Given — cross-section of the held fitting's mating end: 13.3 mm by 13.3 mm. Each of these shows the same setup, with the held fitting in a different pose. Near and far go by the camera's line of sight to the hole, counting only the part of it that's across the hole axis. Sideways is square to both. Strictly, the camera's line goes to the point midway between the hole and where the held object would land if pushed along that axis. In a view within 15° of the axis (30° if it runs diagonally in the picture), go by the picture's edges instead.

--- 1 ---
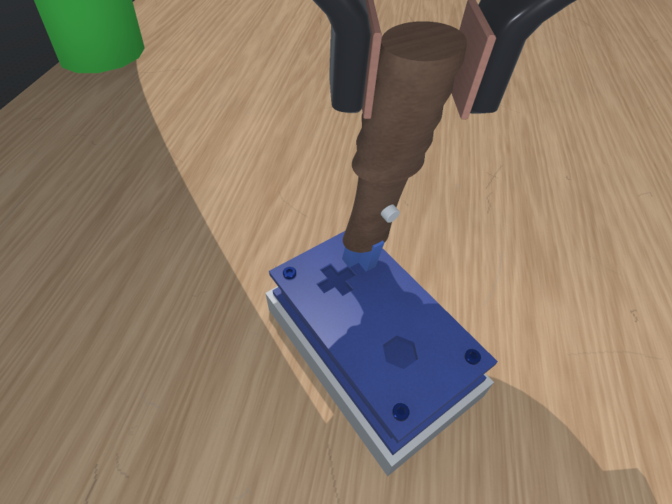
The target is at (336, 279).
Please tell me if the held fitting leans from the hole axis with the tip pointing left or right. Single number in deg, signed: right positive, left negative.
-7.0
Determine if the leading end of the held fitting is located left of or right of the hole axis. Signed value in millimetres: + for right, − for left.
+8
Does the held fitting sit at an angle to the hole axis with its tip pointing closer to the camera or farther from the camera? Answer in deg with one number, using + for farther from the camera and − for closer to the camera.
+3.8
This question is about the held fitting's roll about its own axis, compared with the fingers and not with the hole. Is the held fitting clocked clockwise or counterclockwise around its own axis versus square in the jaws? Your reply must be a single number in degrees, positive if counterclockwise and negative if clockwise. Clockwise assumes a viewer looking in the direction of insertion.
+30.9
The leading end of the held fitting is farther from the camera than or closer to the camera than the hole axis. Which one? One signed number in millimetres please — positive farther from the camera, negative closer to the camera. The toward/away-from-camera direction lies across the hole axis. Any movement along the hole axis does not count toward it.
+8
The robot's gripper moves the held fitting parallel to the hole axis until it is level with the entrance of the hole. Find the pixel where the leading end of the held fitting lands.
(359, 261)

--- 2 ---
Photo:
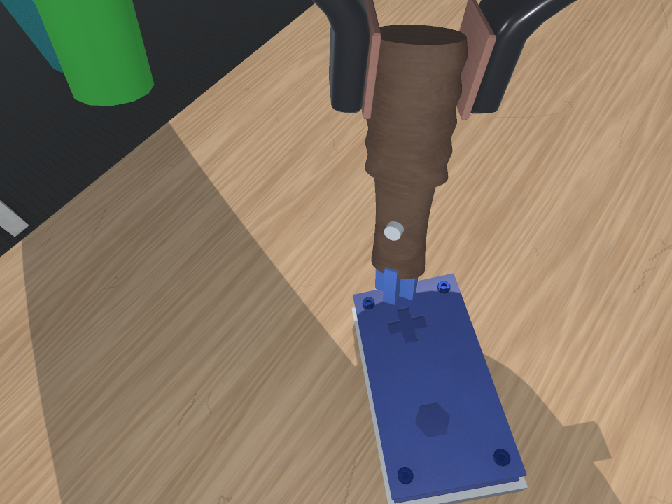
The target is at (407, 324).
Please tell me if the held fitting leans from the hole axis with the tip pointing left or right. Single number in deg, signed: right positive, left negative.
-7.8
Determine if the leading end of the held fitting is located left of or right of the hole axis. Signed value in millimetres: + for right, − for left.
-3
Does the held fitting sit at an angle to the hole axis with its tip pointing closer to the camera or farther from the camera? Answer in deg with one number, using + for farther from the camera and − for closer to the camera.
-13.6
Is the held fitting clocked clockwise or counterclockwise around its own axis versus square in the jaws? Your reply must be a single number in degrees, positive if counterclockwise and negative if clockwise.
-29.4
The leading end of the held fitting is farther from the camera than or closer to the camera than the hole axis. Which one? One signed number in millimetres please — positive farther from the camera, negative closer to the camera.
+4
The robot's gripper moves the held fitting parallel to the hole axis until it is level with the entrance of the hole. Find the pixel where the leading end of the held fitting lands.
(398, 315)

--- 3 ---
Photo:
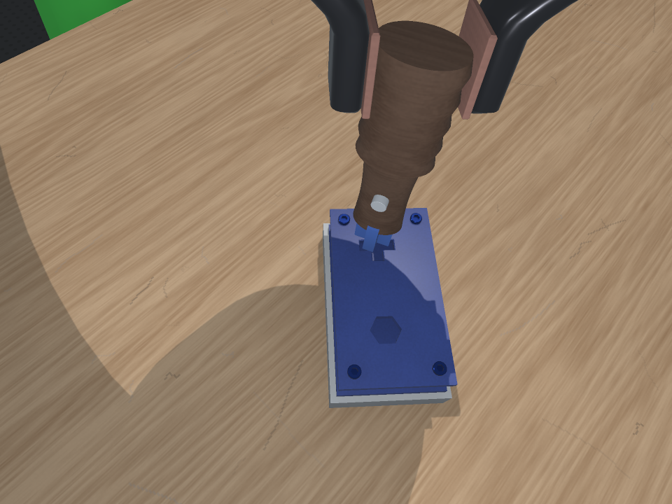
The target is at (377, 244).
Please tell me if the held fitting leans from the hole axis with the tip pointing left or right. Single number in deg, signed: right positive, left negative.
0.0
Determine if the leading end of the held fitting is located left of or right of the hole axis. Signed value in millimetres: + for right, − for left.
-2
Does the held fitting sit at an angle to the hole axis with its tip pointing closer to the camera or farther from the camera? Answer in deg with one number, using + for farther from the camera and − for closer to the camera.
-0.1
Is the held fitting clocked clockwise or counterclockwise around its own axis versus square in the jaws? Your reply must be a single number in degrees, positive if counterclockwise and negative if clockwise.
-22.9
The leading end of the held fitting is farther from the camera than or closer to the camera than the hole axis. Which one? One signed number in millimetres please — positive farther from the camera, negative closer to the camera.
-2
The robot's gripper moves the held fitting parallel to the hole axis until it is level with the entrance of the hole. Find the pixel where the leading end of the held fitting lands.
(369, 247)

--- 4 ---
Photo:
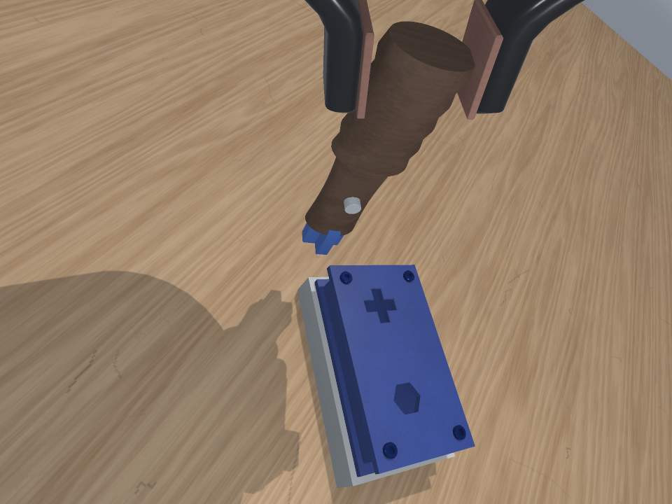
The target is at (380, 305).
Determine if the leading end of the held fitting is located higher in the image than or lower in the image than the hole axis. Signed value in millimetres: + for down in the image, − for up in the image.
-33
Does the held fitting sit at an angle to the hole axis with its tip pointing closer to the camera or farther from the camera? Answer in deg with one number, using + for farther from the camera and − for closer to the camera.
+4.5
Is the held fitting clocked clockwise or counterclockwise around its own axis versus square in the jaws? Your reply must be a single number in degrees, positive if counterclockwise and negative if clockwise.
+2.7
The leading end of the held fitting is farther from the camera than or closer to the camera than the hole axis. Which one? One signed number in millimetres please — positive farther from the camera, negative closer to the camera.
-5
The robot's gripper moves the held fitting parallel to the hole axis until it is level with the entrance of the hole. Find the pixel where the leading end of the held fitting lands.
(311, 249)
